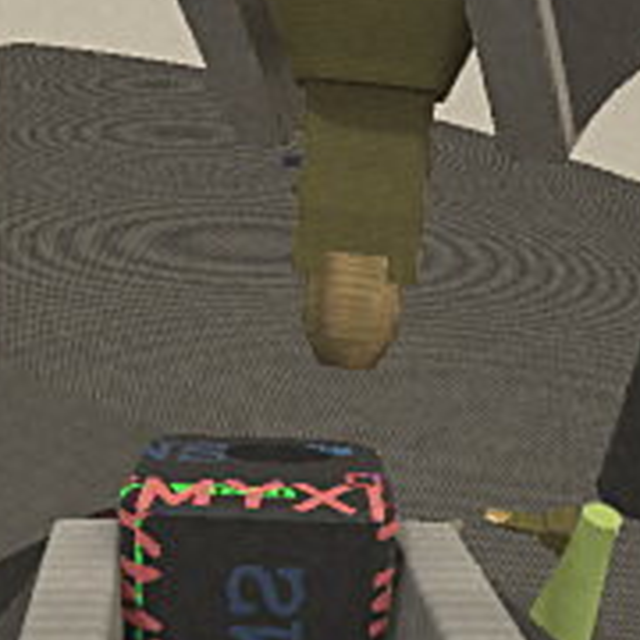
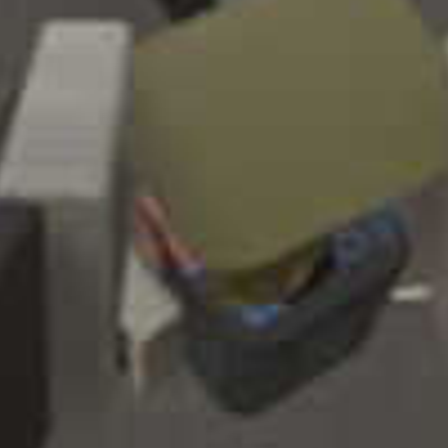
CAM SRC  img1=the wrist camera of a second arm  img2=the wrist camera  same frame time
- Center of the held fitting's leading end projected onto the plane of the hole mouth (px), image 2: [259, 320]
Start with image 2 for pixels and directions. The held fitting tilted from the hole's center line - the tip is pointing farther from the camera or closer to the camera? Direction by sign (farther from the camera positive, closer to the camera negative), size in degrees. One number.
3
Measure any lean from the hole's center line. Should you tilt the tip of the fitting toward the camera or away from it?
toward
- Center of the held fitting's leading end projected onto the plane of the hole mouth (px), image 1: [340, 448]
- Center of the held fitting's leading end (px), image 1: [345, 366]
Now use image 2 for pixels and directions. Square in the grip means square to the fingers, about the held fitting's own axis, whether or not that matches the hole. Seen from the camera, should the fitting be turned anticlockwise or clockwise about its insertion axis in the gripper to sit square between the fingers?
Clockwise
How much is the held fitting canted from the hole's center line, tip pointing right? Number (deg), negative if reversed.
1
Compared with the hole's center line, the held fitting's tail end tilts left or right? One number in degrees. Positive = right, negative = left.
-1
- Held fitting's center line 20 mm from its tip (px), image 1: [360, 212]
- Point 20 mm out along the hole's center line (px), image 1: [282, 297]
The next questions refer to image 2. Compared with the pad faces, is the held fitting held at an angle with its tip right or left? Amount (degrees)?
2° right
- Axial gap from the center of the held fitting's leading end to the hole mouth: 10.9 mm
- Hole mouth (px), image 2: [293, 269]
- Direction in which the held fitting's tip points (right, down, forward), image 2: [0.05, 0.41, 0.91]
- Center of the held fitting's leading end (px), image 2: [265, 290]
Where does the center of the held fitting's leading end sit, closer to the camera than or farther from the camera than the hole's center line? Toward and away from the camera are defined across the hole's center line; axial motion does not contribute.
Closer
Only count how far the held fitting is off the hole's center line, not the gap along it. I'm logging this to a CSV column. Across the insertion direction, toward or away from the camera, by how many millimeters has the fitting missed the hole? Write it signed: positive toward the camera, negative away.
8.6
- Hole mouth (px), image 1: [277, 453]
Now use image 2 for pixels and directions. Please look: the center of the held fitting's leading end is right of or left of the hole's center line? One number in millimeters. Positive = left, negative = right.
3.0
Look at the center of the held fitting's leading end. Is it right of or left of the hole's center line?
Left
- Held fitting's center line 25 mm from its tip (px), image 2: [275, 216]
